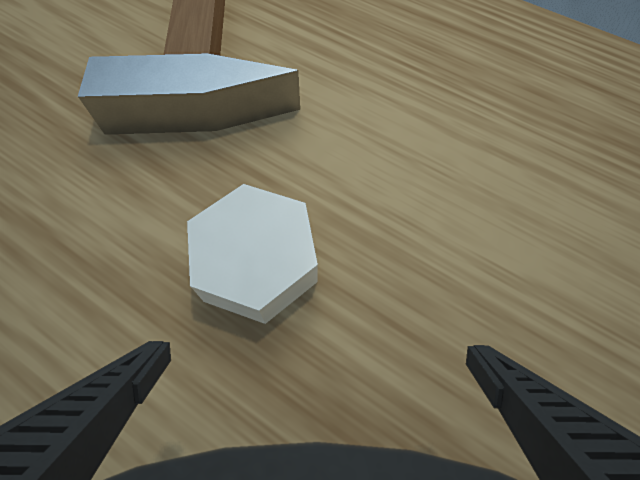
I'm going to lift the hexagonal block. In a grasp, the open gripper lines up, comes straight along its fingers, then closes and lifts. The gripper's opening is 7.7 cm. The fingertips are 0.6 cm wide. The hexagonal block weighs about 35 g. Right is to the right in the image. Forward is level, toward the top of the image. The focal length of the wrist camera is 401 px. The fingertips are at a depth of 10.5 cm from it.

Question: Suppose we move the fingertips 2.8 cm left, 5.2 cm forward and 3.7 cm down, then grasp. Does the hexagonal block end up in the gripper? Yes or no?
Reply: Yes

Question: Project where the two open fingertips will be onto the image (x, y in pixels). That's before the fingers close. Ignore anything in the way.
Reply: (152, 235) and (344, 237)

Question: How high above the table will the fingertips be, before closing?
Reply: 1.7 cm

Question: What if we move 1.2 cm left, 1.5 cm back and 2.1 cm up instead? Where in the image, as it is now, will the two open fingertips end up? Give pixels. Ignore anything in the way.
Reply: (59, 410) and (452, 415)

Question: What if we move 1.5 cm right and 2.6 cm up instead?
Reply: (202, 326) and (582, 331)

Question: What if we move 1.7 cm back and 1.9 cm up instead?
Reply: (125, 419) and (512, 424)

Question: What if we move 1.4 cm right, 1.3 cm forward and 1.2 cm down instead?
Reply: (236, 315) and (491, 318)

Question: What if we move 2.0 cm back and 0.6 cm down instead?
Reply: (165, 438) and (471, 442)

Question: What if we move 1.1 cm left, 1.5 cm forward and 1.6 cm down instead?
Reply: (162, 310) and (407, 313)

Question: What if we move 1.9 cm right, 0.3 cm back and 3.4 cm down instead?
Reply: (259, 377) and (489, 380)

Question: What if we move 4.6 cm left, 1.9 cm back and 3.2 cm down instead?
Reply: (47, 431) and (293, 434)
